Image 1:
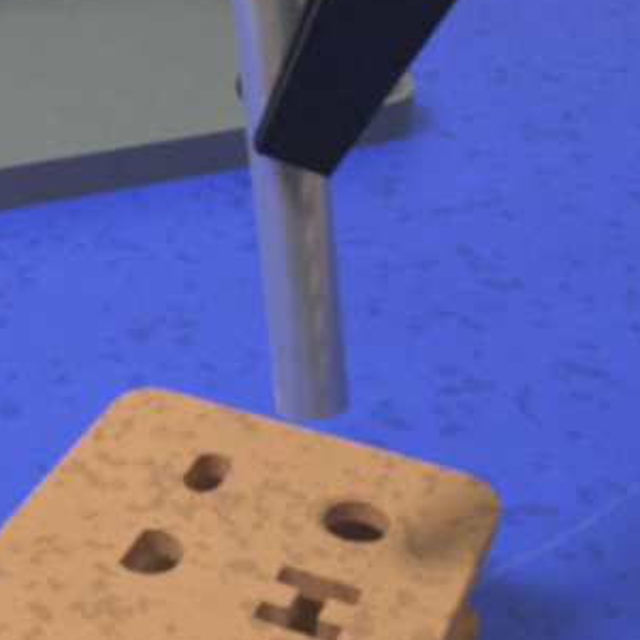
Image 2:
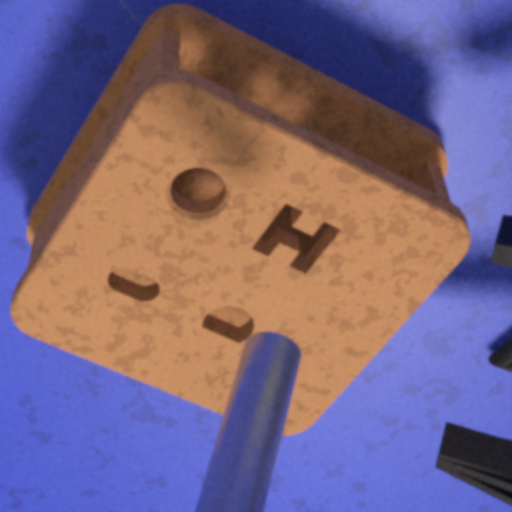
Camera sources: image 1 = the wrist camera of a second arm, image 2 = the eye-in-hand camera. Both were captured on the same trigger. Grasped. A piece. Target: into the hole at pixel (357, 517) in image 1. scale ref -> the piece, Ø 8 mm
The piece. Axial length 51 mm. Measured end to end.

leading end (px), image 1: [313, 406]
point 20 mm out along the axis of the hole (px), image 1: [372, 385]
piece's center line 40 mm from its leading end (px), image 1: [276, 36]
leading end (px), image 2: [272, 351]
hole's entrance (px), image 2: [198, 193]
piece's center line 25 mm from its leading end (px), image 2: [230, 506]
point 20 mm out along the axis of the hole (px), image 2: [196, 278]
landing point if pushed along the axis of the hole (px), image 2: [265, 241]
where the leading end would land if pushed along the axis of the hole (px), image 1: [299, 576]
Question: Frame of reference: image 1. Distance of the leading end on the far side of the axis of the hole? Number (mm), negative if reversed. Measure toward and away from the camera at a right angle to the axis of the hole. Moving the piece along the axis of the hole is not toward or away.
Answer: -12.2
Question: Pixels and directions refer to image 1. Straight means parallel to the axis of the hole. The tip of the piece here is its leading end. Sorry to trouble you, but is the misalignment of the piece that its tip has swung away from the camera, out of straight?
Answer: No
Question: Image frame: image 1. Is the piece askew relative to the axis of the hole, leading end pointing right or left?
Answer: right
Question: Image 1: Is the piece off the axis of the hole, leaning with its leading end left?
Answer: no
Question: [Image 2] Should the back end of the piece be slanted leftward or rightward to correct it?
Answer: It should be slanted rightward.
